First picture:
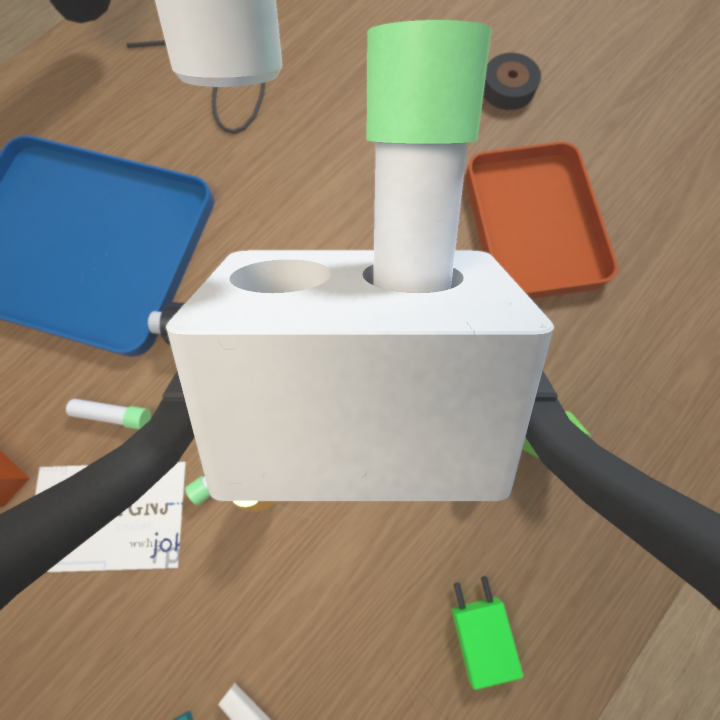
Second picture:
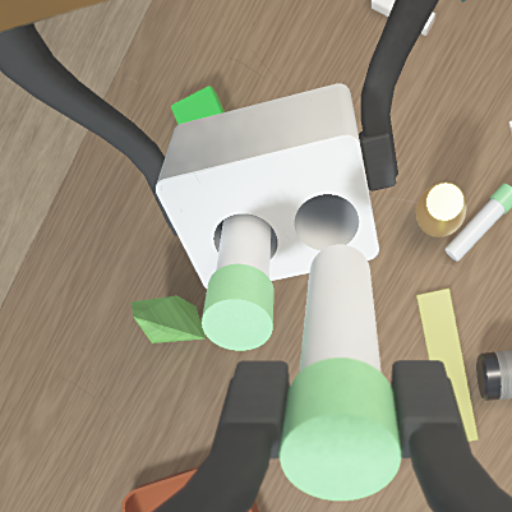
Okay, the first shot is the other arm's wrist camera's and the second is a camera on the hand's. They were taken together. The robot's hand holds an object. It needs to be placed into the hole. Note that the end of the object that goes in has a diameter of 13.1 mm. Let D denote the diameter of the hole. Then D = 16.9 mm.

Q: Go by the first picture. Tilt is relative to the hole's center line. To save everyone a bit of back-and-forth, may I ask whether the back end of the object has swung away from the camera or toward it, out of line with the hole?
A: Toward
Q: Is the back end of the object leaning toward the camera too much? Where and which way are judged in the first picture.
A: Yes
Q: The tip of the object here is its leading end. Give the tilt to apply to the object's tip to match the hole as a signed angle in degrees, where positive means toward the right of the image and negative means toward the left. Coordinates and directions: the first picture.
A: -2°
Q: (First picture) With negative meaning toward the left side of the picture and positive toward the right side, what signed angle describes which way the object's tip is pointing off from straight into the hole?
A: +2°
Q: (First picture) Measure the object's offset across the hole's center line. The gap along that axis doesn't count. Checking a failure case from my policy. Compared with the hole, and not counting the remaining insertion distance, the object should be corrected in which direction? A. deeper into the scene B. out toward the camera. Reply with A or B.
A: A
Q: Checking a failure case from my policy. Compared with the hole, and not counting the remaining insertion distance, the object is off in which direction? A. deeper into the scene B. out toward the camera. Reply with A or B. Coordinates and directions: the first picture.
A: B
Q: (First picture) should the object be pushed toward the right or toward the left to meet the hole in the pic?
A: toward the right
